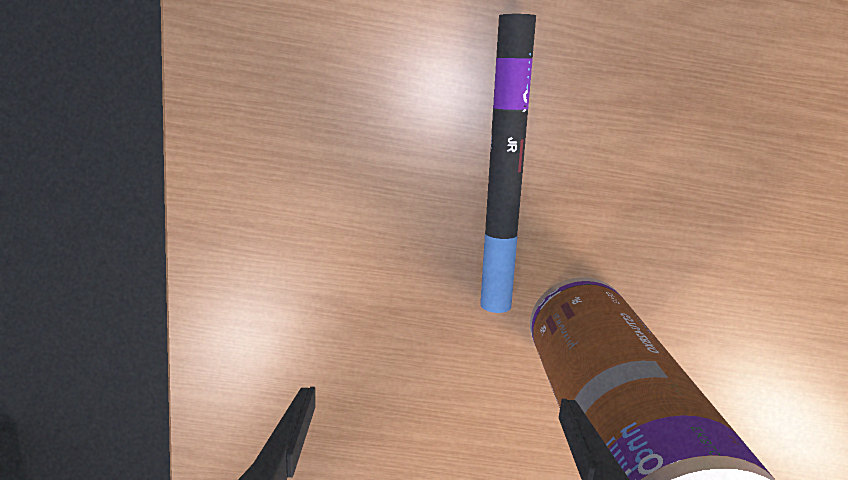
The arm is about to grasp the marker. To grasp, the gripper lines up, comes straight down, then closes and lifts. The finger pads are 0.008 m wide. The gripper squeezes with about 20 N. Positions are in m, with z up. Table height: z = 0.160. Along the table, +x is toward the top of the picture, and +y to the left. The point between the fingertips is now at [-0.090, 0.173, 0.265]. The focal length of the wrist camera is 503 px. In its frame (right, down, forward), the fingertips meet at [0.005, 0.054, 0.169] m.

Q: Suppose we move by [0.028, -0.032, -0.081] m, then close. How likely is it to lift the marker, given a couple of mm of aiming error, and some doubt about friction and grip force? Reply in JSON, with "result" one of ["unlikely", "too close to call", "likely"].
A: {"result": "unlikely"}

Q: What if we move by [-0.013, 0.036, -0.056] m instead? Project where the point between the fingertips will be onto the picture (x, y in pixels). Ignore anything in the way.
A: [354, 346]

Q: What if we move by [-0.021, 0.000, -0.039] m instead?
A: [435, 384]

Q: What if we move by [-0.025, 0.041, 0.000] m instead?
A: [322, 462]

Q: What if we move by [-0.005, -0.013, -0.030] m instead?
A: [469, 363]

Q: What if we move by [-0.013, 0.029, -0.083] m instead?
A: [376, 317]

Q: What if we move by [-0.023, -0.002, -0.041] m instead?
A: [441, 385]

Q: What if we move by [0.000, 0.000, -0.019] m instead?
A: [436, 370]
